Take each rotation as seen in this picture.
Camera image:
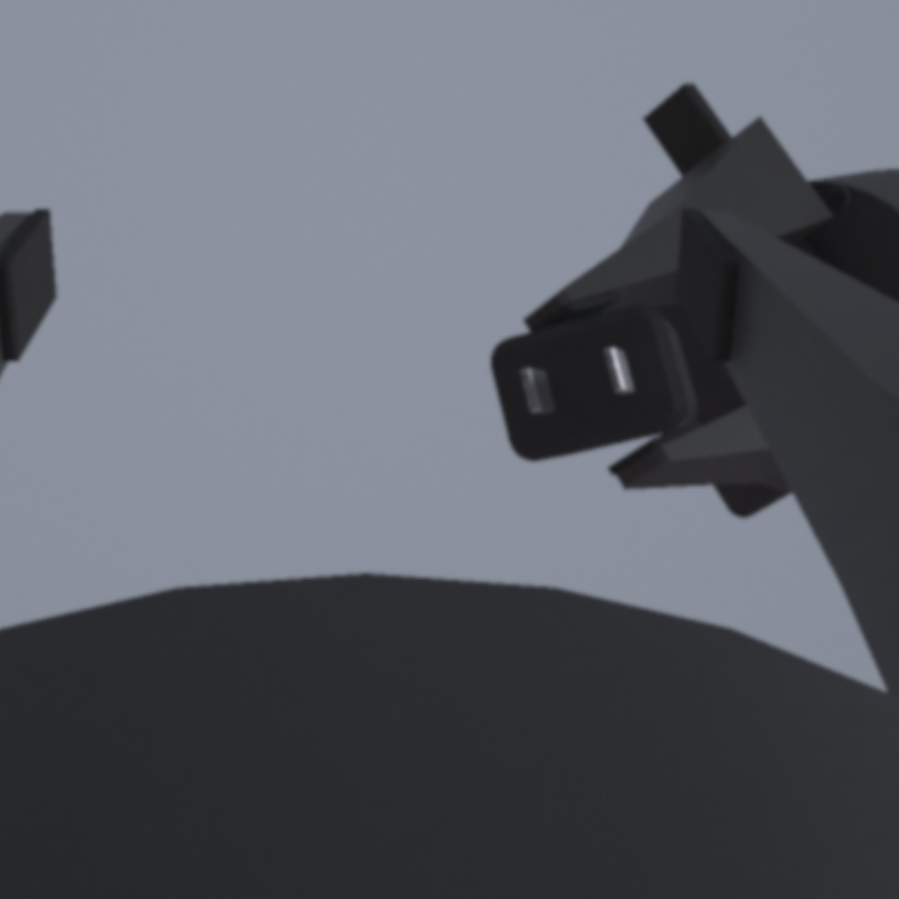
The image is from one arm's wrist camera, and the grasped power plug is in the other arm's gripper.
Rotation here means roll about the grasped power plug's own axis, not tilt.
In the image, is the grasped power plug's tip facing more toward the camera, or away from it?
Toward
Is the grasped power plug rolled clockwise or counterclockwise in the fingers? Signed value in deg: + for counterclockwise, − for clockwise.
-17
